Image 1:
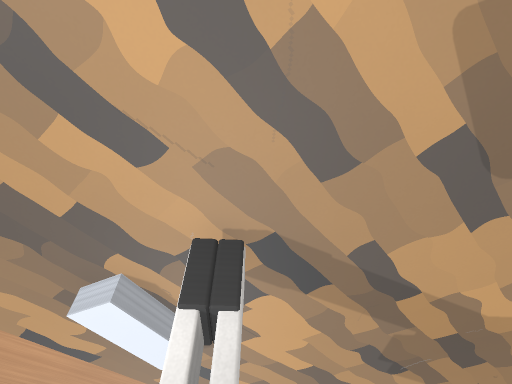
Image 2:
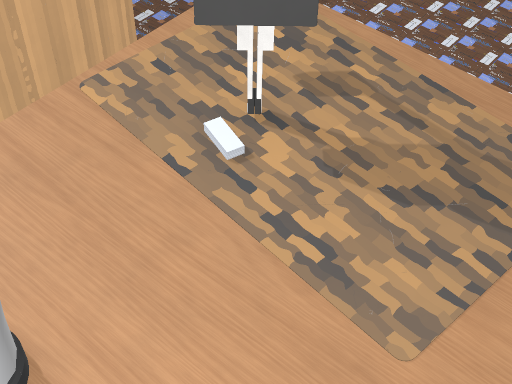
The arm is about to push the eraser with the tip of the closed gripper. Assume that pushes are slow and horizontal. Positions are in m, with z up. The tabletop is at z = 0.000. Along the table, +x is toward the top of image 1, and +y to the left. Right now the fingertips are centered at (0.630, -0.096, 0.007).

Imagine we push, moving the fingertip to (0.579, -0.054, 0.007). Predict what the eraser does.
It slides, and turns counterclockwise by about 35° (seen from above).

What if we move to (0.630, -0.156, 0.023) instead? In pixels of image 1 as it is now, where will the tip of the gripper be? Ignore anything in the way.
(433, 311)

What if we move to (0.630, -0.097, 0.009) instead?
(223, 265)
